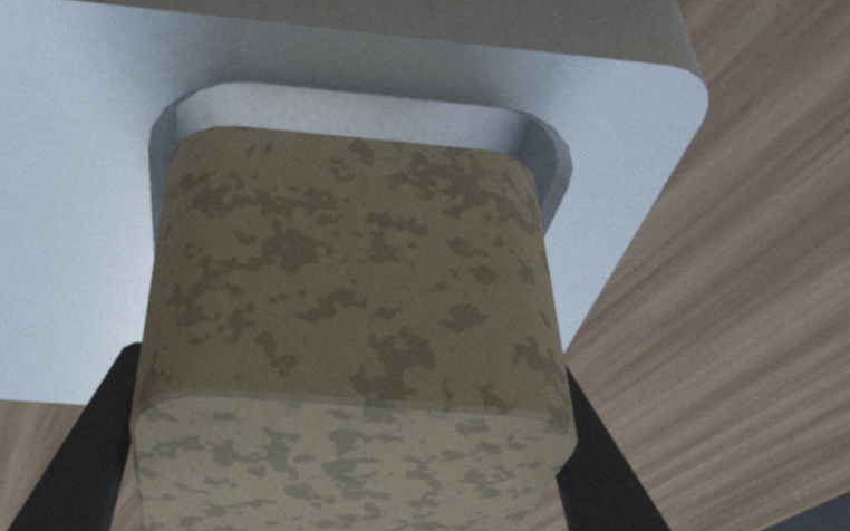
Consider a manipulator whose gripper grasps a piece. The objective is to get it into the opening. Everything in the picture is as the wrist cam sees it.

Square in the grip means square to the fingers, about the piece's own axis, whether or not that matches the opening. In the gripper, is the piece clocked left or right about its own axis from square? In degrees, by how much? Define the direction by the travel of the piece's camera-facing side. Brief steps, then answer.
Across its leading end, its midline runs from (174, 244) to (496, 270)
Square in the fingers, that would run from (176, 257) to (501, 257)
So it's rolled about 7° right
Final answer: 7° right

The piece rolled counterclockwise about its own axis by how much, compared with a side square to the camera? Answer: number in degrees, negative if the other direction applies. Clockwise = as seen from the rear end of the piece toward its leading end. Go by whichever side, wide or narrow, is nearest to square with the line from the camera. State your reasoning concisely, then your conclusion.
Across its leading end, its midline runs from (174, 244) to (496, 270)
Square to the camera, that would run from (176, 257) to (501, 257)
So it's rolled about 7° clockwise
Final answer: -7

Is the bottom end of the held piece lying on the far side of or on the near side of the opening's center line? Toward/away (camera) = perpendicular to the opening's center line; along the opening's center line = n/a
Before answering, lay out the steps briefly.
Leading end at (338, 257), opening at (347, 243)
Gap along the axis ≈ 5.3 mm
Pushed straight in, it lands at (338, 233)
Its miss has a component of 10.5 px to the near side
Scale that way ≈ 3.88 px/mm
Offset = 10.5 / 3.88 = 2.7 mm
Final answer: Near side

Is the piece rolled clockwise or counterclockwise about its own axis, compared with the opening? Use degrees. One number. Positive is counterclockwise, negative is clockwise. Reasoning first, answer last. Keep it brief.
Across its leading end, its midline runs from (174, 244) to (496, 270)
Matched to the opening, that would run from (174, 244) to (496, 270)
So it's rolled about 0°
Final answer: 0

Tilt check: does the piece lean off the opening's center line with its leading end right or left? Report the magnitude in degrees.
0°

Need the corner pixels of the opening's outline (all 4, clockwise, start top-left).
(158, 83), (584, 125), (478, 355), (168, 332)

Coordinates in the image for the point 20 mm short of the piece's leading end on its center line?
(338, 360)

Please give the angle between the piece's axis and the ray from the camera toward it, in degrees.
51

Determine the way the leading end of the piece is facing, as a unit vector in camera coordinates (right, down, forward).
[0.00, -0.82, 0.57]

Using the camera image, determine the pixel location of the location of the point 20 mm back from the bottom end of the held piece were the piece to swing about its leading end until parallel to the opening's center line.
(338, 359)

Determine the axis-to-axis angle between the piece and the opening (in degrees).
0
